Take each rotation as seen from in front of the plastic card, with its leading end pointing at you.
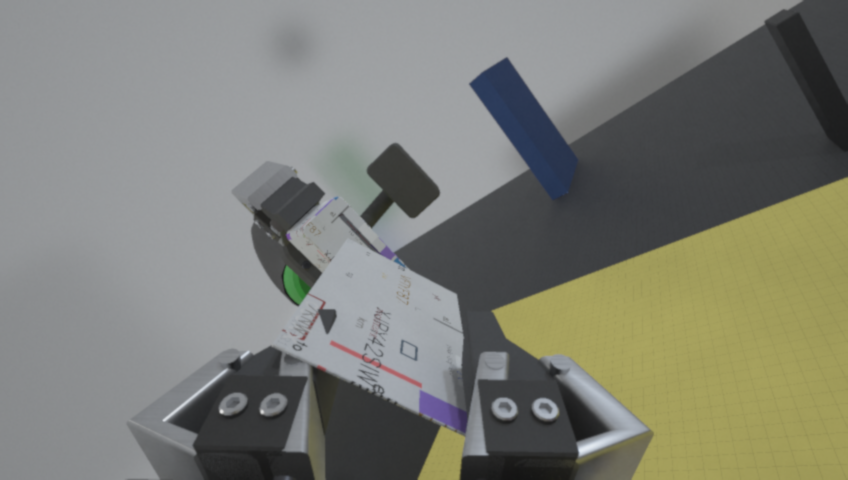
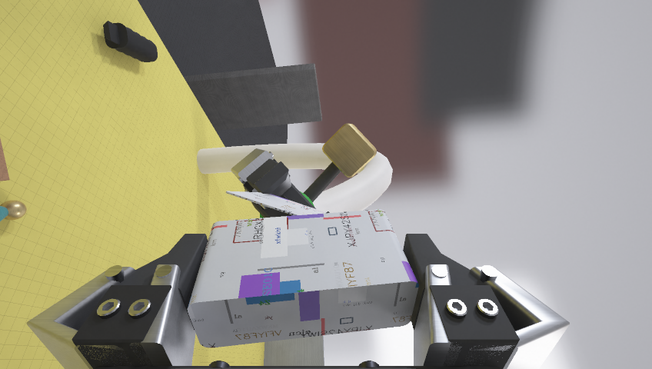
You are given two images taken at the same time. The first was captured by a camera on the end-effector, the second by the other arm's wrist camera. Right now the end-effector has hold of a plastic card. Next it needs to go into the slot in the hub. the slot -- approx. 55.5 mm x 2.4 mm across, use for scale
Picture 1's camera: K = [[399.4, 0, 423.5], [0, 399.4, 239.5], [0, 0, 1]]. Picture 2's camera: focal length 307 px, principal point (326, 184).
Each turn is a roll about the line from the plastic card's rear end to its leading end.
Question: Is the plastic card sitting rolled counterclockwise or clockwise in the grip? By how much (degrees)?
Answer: Counterclockwise, 28°
